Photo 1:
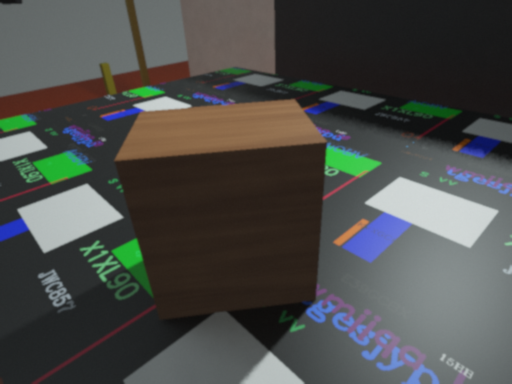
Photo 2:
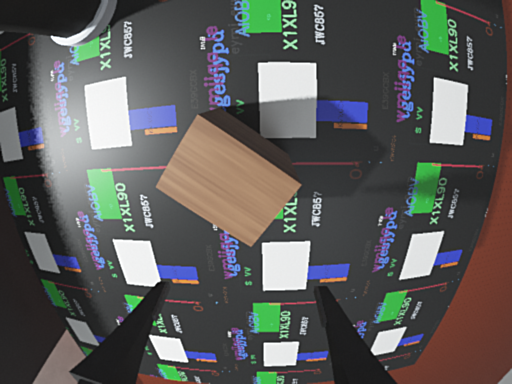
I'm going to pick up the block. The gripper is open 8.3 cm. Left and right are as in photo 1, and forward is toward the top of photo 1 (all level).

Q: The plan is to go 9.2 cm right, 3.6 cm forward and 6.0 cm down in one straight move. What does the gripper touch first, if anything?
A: The block
